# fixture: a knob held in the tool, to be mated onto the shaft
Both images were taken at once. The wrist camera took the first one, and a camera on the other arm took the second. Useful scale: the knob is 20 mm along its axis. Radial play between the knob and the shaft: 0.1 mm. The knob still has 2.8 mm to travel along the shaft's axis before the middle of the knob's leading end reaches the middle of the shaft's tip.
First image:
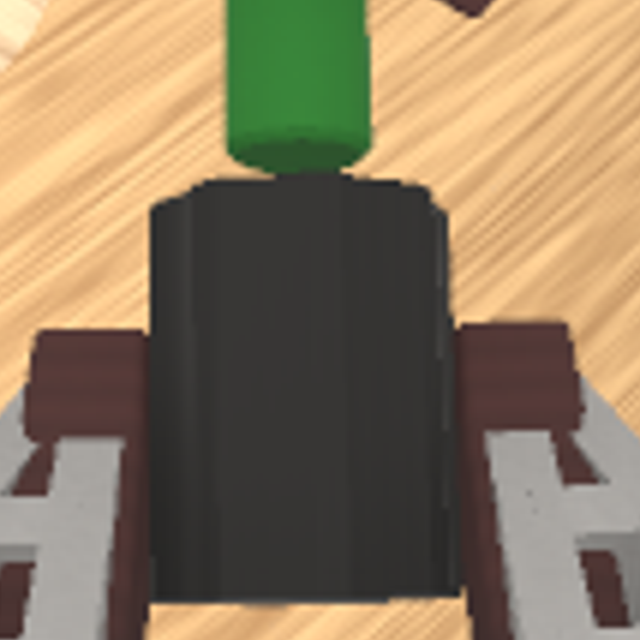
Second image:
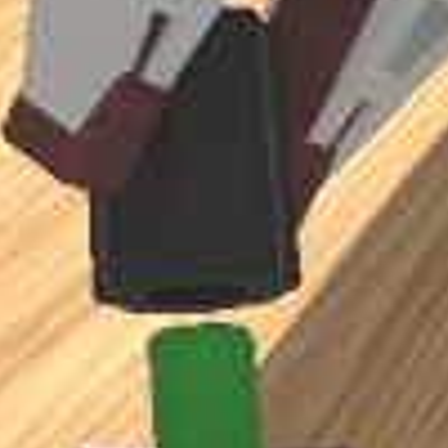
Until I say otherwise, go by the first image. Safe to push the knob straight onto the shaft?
Yes. It's lined up and straight, so slide it straight on.
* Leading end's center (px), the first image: x=299, y=208
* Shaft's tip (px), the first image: x=298, y=157
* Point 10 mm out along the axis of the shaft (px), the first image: x=302, y=346
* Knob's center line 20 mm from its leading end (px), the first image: x=307, y=598
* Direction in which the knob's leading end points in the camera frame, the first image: [-0.03, -0.91, 0.42]
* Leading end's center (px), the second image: x=197, y=295
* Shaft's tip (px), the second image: x=200, y=331
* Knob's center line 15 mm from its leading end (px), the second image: x=185, y=103
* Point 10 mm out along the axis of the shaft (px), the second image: x=191, y=200
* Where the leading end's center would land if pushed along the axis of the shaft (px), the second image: x=200, y=331
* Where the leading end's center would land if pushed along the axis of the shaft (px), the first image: x=298, y=157
